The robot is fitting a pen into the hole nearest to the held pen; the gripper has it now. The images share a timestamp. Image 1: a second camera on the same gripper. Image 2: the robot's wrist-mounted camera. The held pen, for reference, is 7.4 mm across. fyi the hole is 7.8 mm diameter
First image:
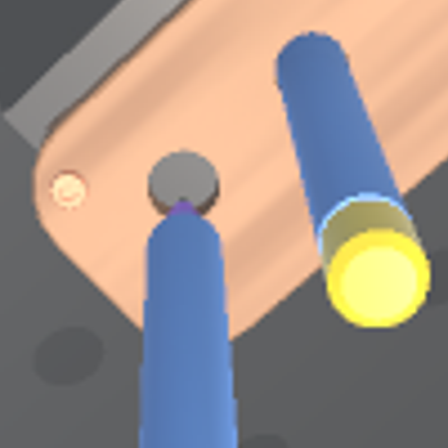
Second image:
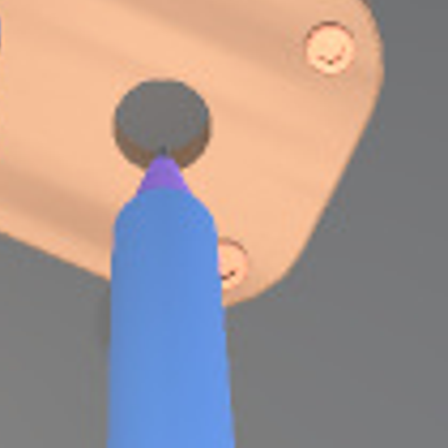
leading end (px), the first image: (183, 199)
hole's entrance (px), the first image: (183, 186)
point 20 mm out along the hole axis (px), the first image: (185, 243)
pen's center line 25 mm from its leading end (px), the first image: (184, 277)
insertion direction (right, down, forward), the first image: [-0.01, -0.47, 0.89]
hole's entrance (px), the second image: (162, 126)
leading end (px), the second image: (162, 150)
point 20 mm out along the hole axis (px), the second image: (163, 224)
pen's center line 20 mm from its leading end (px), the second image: (165, 254)
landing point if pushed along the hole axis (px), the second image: (162, 127)
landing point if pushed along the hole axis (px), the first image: (182, 186)
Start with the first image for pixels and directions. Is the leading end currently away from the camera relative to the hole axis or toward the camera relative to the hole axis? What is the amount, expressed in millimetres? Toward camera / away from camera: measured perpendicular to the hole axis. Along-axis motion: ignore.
0 mm
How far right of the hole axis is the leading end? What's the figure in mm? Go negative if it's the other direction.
0
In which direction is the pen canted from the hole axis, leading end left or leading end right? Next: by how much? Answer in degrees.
0°
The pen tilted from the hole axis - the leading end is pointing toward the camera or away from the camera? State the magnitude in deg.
0°
